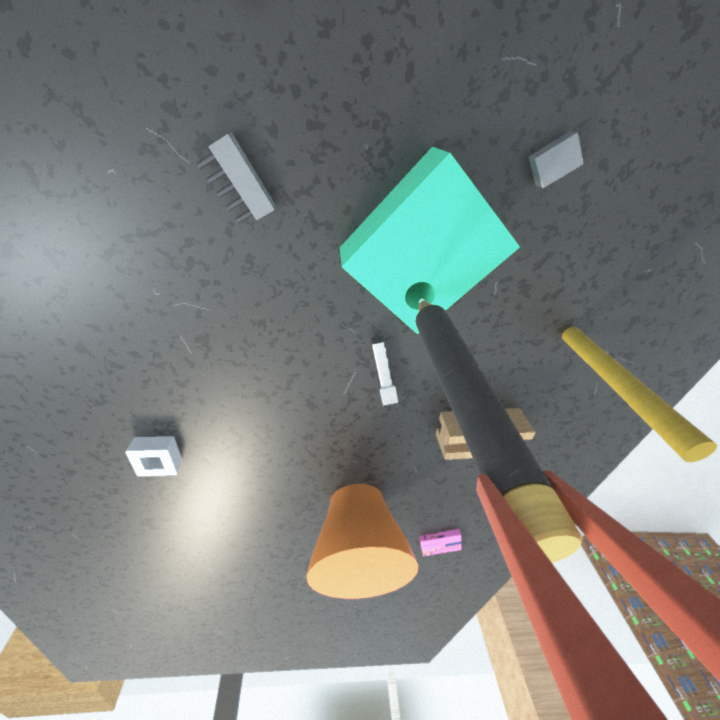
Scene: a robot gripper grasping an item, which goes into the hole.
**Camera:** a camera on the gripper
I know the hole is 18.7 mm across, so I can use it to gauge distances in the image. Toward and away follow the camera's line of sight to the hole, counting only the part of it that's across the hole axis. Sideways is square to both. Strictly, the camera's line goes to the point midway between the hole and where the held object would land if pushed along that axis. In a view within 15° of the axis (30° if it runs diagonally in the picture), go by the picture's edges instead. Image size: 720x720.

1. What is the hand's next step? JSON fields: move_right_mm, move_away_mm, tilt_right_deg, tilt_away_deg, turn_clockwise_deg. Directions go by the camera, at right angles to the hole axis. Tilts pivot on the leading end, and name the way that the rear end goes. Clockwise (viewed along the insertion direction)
{"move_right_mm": 0.3, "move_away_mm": -0.2, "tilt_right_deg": 0, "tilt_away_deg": 0, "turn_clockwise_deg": 0}
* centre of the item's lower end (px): [421, 300]
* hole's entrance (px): [420, 296]
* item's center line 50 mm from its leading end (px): [444, 346]
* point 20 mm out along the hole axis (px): [427, 311]
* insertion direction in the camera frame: [-0.09, -0.58, 0.81]
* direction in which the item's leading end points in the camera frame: [-0.09, -0.58, 0.81]
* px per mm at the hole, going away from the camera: 1.4
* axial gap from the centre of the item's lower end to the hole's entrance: 5 mm
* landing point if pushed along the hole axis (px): [419, 296]
